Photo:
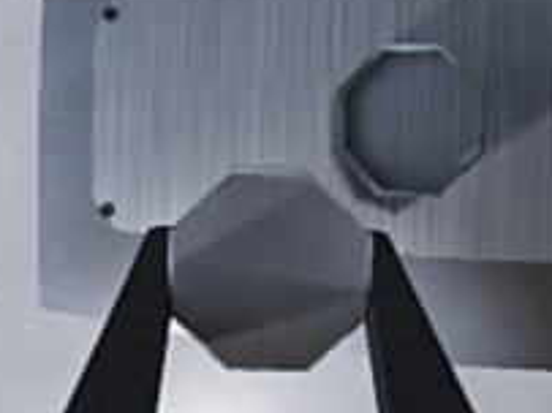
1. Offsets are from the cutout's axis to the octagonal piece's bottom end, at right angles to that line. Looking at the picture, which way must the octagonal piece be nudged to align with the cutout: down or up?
Up
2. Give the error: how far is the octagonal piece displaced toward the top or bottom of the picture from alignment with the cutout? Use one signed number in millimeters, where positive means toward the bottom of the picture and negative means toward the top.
+23.9 mm
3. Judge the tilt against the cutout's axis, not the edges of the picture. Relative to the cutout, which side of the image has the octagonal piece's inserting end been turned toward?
Left
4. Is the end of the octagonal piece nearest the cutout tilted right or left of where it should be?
left
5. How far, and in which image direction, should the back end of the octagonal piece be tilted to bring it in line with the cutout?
22° to the left
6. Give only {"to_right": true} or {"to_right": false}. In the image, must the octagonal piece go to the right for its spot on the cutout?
{"to_right": true}
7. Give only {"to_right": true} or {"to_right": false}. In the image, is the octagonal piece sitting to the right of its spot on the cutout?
{"to_right": false}
